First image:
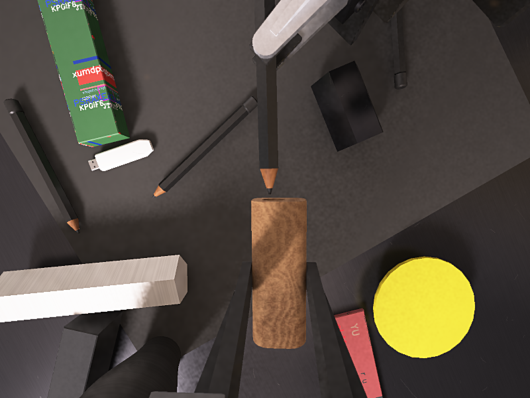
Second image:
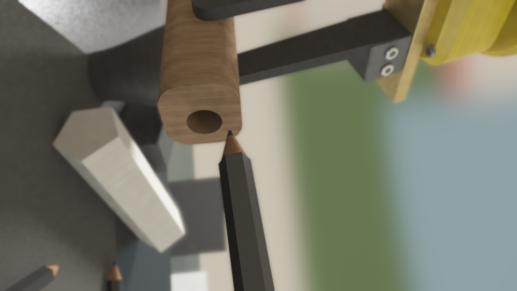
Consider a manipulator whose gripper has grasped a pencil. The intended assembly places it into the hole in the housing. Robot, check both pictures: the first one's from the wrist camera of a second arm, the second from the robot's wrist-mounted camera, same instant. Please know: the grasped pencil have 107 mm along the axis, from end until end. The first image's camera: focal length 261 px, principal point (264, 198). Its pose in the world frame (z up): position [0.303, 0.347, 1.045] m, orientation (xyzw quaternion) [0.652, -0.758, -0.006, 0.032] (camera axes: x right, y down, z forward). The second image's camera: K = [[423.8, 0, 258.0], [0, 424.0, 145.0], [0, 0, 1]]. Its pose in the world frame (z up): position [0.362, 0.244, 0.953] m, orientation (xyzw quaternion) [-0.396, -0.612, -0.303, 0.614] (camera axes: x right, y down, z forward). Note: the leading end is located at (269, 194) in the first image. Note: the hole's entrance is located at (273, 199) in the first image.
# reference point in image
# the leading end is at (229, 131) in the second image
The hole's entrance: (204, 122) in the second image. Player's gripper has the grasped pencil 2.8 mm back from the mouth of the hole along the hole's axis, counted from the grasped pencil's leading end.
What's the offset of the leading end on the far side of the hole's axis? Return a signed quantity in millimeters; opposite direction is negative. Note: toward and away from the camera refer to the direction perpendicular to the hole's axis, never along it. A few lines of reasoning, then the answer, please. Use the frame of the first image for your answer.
The first image: leading end at (269, 194), hole at (273, 199)
The second image: leading end at (229, 131), hole at (204, 122)
Let g be the gap along the axis, d the offset away from the first image's camera, and s the offset to the right in the first image
s ≈ -1.6 mm
In the first image it looks 2.2 mm out along the axis: 1.0 g + 0.08 d = 2.2
In the second image it looks 7.0 mm across the axis (right is positive): -0.99 d - 0.15 s = 7.0
Solving: g = 2.7 mm, d = -6.8 mm
Final answer: -6.8
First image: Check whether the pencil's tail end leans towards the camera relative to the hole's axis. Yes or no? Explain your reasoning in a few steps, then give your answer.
If it were straight, the pencil would be seen about 86° from end-on
It's seen about 82° from end-on
Its tail end leans 86 - 82 = 4° towards the camera, so its leading end points away from the camera
Final answer: Yes
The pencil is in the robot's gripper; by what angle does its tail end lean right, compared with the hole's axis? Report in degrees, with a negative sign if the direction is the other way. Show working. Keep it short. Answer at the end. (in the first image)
Leading end at (269, 194)
50 mm back along its center line: (266, 64)
If it were straight, that would be at (268, 67)
The difference has a component of 2.4 px left
At about 2.58 px/mm, that's 2.4 / 2.58 = 0.9 mm
Its tail end leans asin(0.9 / 50) = 1° that way, so its leading end points right
Final answer: -1
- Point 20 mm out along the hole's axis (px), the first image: (273, 153)
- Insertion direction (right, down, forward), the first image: [0.01, 1.00, 0.08]
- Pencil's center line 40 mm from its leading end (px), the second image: (251, 268)
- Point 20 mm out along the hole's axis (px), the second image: (204, 181)
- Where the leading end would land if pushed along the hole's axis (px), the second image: (229, 123)
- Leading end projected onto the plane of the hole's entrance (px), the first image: (269, 201)
